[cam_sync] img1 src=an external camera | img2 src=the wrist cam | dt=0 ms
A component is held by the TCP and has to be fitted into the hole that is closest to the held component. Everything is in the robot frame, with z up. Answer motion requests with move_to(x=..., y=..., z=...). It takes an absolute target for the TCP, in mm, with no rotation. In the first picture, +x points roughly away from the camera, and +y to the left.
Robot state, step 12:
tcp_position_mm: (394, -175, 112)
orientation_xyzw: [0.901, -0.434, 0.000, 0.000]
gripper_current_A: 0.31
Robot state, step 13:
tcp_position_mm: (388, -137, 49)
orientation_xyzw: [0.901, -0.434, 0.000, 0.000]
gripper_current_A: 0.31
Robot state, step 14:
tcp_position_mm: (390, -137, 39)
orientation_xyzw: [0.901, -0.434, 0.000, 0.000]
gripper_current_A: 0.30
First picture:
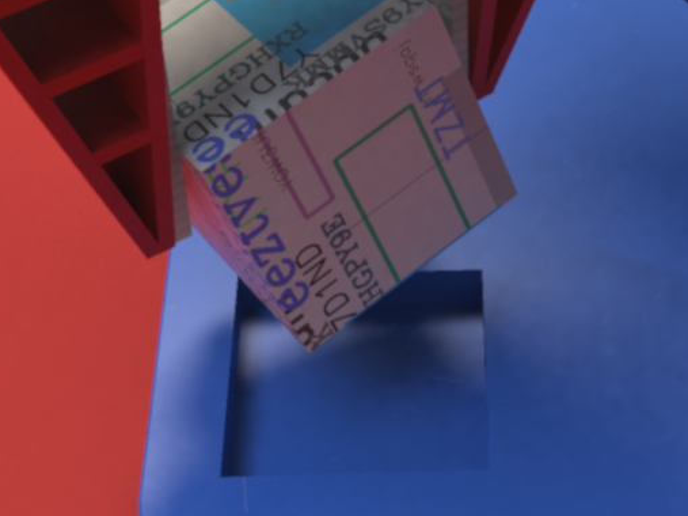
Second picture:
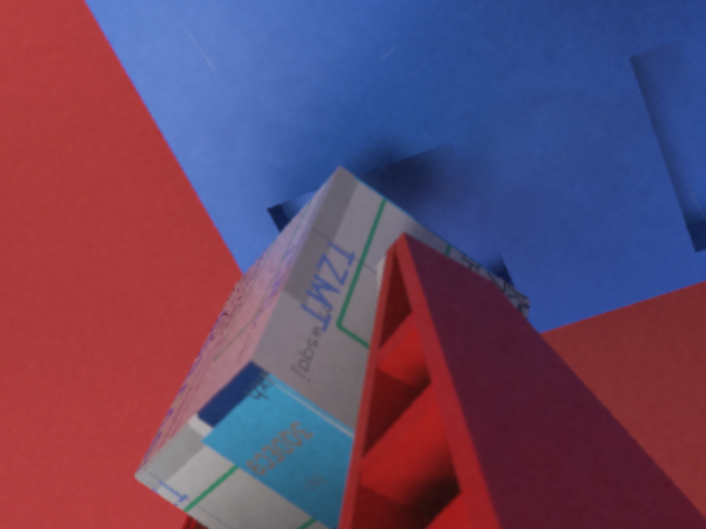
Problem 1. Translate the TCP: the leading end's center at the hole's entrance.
move_to(x=382, y=-138, z=22)
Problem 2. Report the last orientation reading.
[0.901, -0.434, 0.000, 0.000]
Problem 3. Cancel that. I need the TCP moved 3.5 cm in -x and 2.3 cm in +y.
move_to(x=355, y=-114, z=39)
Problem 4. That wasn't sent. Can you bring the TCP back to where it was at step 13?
move_to(x=388, y=-137, z=49)
